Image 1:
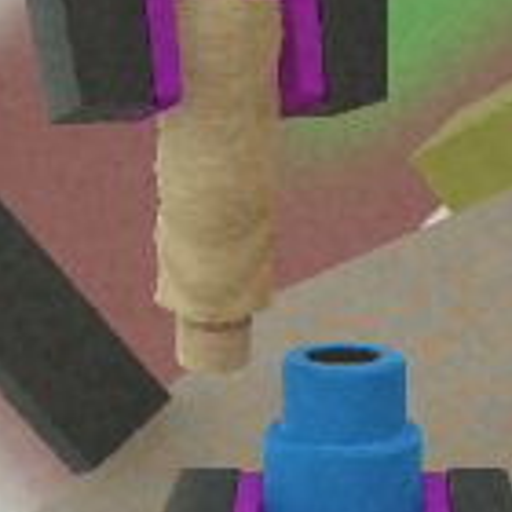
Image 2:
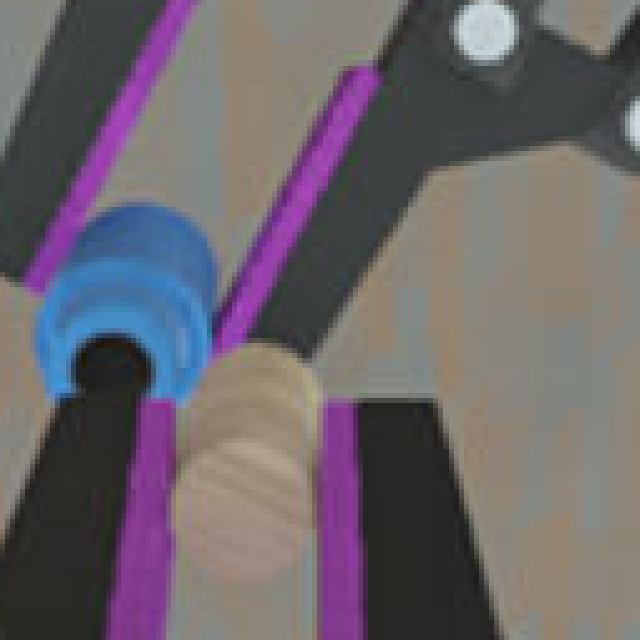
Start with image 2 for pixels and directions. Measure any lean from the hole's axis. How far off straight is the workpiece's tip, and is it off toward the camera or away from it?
5°, away from the camera

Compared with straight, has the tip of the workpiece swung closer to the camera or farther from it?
farther

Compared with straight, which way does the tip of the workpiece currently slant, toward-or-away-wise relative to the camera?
Away from the camera

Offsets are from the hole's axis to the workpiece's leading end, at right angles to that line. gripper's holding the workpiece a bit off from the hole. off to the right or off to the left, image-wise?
to the right

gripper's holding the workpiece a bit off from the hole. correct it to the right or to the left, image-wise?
to the left

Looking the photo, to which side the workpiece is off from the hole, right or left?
Right

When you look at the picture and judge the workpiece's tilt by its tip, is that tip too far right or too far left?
The tip is too far right.
